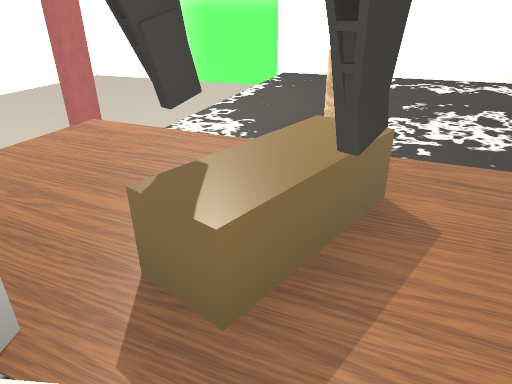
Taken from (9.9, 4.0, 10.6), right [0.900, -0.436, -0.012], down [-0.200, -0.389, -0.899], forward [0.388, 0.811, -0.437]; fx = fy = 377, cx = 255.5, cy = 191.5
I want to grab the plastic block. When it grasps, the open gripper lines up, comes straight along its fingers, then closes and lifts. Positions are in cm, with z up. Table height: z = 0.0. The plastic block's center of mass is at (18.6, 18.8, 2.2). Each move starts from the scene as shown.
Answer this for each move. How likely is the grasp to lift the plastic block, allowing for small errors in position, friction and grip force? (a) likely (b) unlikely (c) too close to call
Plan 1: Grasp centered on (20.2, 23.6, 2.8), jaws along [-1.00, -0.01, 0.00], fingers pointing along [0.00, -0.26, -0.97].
b
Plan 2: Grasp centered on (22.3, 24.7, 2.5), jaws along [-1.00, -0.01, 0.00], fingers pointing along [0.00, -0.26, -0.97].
b
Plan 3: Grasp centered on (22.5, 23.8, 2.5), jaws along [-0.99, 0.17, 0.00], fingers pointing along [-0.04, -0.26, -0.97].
b
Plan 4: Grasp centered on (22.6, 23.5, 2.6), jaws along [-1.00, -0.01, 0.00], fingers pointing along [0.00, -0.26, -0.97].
b
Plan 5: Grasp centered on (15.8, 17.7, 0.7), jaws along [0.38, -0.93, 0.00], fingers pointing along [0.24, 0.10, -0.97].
a
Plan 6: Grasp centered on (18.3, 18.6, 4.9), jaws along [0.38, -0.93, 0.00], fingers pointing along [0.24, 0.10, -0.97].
b
